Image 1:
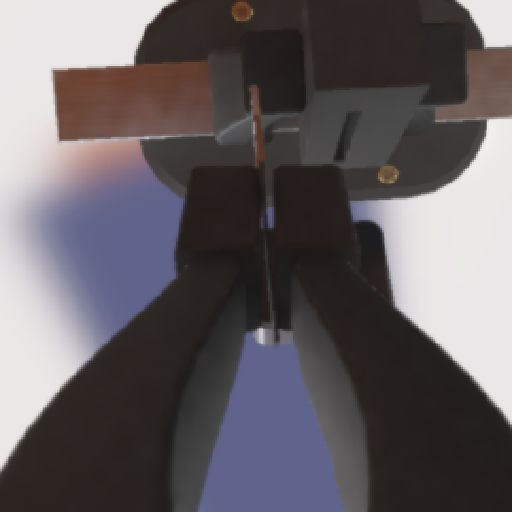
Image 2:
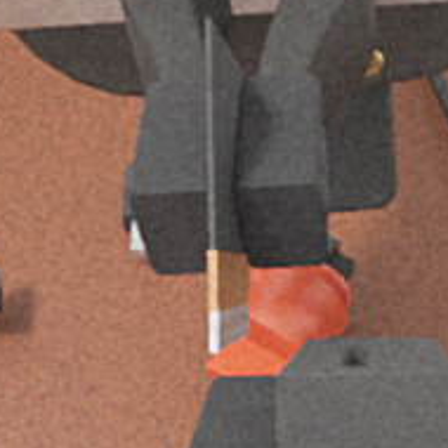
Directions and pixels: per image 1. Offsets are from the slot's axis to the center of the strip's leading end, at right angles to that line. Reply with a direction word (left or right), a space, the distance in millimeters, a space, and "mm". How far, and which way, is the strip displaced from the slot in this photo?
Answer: left 13 mm
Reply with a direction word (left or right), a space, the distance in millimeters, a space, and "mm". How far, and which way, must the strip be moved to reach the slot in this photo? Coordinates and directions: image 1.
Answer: right 13 mm
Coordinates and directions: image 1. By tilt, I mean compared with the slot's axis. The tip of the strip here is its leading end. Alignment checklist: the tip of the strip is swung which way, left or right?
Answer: left
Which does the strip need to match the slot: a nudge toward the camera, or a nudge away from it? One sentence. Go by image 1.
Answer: It needs a nudge away from the camera.
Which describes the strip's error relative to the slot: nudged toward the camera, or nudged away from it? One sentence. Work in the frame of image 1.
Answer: It's nudged toward the camera.
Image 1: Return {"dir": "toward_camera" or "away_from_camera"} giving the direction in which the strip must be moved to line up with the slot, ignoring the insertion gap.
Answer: {"dir": "away_from_camera"}
